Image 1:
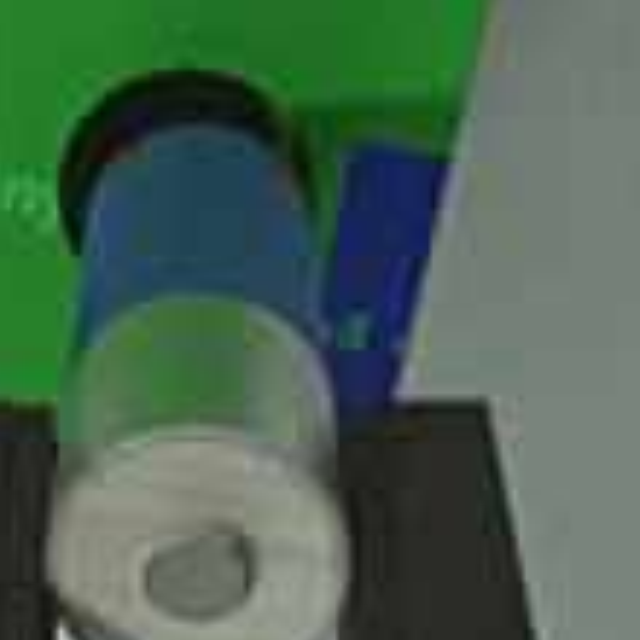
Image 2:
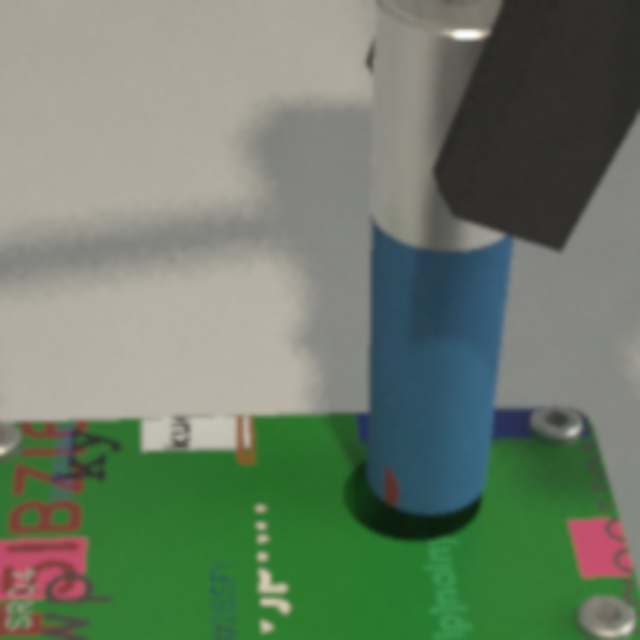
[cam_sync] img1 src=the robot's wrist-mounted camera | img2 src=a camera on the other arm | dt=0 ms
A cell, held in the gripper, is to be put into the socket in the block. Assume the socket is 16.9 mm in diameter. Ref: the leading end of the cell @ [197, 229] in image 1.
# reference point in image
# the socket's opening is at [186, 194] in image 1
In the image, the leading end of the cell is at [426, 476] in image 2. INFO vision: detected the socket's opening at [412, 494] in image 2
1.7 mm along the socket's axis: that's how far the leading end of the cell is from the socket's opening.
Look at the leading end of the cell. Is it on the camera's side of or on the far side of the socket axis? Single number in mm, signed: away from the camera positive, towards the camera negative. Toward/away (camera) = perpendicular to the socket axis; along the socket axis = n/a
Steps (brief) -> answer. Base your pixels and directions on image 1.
Image 1: tip at [197, 229], socket at [186, 194]
Image 2: tip at [426, 476], socket at [412, 494]
Let g be the gap along the axis, d the offset away from image 1's camera, and s the offset to the right in image 1
s ≈ 0.8 mm
In image 1 it looks 2.3 mm out along the axis: 0.3 g + 0.95 d - 0.01 s = 2.3
In image 2 it looks 2.1 mm out along the axis: 0.77 g + 0.2 d + 0.6 s = 2.1
Solving: g = 1.6 mm, d = 1.9 mm
Answer: 1.9
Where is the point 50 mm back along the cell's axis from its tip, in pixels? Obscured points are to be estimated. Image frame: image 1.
[197, 570]
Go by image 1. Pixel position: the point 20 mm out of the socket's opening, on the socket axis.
[184, 299]
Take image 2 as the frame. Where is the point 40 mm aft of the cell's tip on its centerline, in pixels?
[450, 118]
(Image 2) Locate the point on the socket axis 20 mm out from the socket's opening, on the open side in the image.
[421, 342]
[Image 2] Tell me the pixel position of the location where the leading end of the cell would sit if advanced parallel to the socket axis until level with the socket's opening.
[425, 488]
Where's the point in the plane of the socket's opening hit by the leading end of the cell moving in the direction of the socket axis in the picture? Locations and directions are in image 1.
[197, 221]
